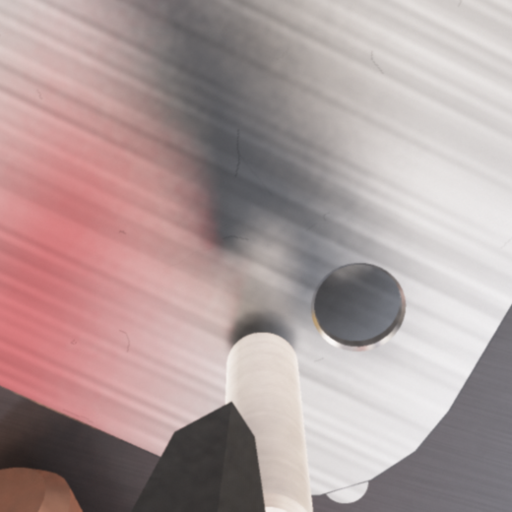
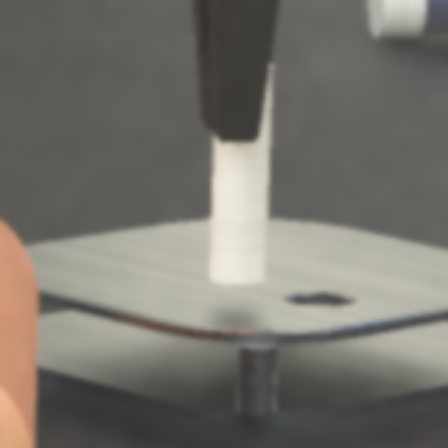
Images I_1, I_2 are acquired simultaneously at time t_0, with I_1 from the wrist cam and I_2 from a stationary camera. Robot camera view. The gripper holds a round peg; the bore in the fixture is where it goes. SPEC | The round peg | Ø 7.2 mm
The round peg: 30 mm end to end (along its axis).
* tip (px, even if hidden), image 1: x=262, y=362
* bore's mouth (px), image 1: x=358, y=307
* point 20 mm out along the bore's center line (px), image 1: x=382, y=399
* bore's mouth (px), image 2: x=320, y=299
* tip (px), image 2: x=237, y=284
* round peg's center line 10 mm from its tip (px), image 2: x=239, y=210
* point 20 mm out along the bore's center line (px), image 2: x=326, y=153
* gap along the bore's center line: 2.1 mm
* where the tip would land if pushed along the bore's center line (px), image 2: x=236, y=299
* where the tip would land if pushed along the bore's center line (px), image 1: x=262, y=353

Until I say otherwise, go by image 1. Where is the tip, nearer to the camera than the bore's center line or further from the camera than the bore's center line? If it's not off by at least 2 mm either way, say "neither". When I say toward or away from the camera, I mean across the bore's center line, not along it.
further

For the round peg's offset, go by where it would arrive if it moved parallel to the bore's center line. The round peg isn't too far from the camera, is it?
Yes, it is.

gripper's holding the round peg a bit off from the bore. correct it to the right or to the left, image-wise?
to the right

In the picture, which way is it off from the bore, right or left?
left

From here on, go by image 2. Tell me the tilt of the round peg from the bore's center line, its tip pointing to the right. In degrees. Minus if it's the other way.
0
